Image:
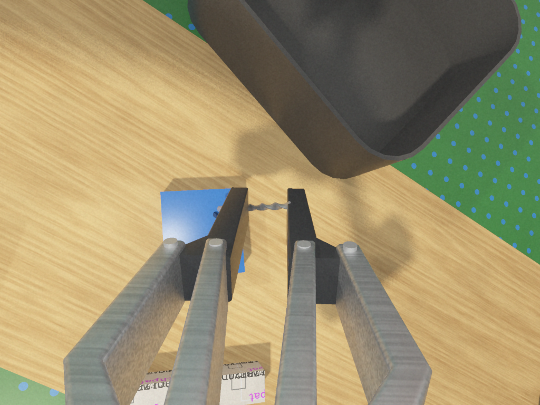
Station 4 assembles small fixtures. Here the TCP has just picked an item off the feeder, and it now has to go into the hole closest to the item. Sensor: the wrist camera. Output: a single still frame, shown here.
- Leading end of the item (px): (219, 209)
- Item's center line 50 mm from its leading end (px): (280, 205)
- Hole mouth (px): (216, 214)
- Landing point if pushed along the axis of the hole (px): (216, 210)
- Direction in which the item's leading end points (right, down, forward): [-0.66, 0.05, 0.75]
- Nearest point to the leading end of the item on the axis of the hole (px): (219, 213)

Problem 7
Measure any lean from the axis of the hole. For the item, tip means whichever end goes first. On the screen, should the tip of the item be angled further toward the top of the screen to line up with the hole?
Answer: No
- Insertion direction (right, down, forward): [-0.28, 0.10, 0.95]

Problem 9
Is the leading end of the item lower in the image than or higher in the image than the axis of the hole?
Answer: Higher

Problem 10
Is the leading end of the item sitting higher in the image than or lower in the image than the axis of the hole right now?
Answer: Higher

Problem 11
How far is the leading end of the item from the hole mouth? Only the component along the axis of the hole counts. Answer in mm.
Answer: Hard to tell when looking along the axis: about 0 to 22 mm. A side view would settle it.
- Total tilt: 25.1°
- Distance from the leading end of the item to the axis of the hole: 2.2 mm
